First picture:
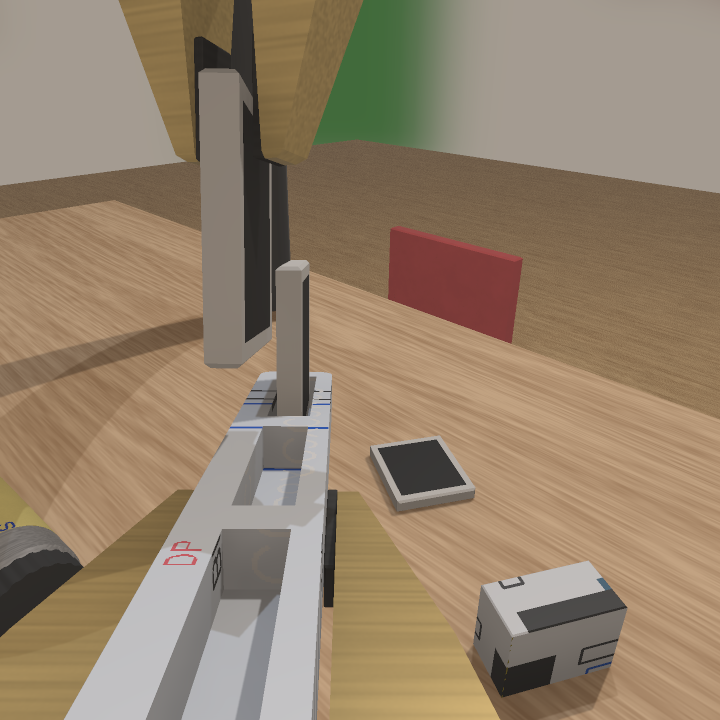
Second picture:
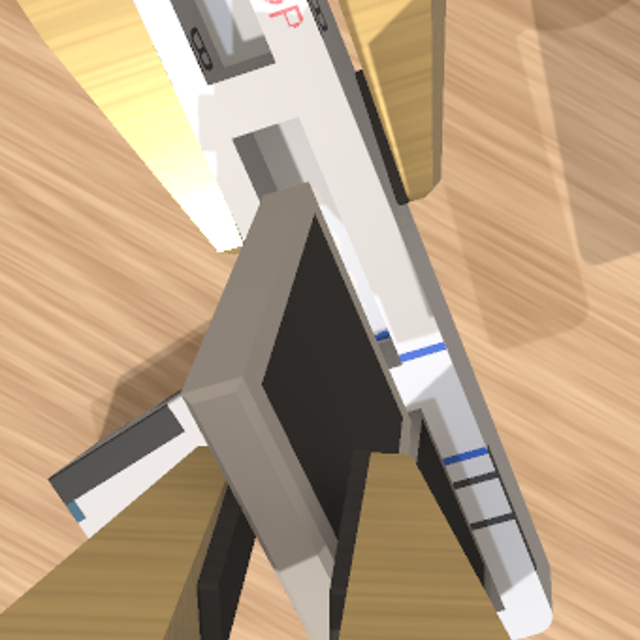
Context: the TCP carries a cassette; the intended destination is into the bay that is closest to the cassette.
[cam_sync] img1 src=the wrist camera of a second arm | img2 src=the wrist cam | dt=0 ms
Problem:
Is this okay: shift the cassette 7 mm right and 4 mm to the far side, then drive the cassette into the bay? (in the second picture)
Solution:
Not yet. That move goes the wrong way. Tilt the cassette's tail end 2 deg left and 3 deg to the near side, pivoting on its leading end. Move the cassette 7 mm left and 4 mm to the far side. Then push it straight in.
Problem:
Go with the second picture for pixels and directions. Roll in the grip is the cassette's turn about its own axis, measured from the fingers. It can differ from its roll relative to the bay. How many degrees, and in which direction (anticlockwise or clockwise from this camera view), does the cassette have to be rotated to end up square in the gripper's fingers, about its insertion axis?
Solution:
21°, clockwise
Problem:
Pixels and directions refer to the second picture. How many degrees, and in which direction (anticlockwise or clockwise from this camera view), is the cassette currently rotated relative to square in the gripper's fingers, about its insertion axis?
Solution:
21°, anticlockwise
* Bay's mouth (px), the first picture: (276, 459)
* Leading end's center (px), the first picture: (243, 353)
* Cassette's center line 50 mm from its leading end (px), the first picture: (241, 141)
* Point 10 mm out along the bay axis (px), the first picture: (276, 421)
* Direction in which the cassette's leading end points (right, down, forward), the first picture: [-0.02, 0.99, 0.14]
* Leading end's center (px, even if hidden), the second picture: (341, 311)
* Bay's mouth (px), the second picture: (320, 256)
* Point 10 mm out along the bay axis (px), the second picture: (312, 278)
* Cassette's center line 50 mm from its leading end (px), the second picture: (300, 500)
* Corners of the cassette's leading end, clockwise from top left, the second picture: (273, 196), (305, 186), (403, 414), (374, 422)
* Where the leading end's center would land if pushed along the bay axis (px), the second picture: (360, 248)
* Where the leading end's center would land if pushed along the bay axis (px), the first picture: (245, 457)
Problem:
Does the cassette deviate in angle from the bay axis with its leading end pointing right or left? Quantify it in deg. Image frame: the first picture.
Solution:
Left, 1 deg
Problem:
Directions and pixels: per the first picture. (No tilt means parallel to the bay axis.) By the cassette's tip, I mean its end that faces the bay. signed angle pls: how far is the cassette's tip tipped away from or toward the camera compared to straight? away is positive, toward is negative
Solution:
-3°
